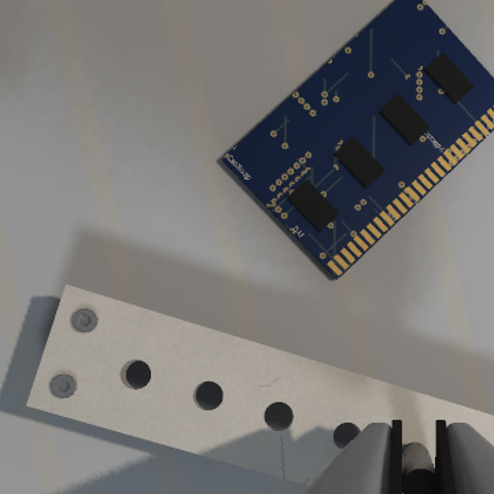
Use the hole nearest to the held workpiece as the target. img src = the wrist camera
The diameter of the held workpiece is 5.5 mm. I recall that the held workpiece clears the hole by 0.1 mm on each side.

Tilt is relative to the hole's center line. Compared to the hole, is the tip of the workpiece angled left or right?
Right.
